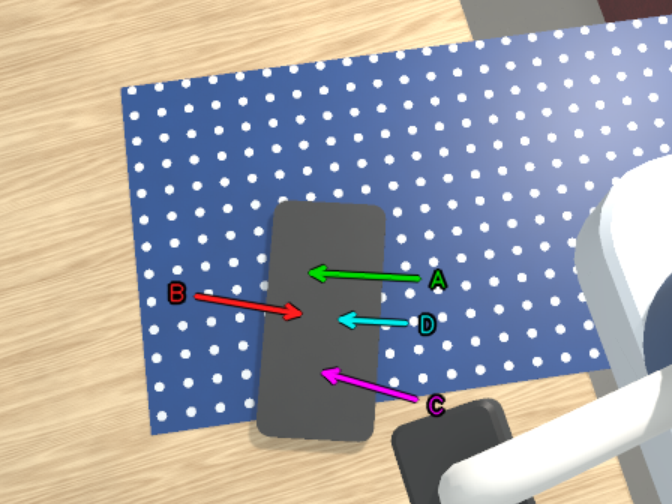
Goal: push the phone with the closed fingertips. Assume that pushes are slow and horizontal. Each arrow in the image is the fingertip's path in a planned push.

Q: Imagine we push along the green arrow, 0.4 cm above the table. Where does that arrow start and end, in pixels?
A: From (418, 278) to (311, 272)

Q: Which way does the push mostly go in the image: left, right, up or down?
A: left

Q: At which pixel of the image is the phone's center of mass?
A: (323, 318)

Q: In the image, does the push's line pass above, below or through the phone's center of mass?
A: Above it

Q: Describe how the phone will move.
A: It slides, and turns counterclockwise by about 30° (seen from above).
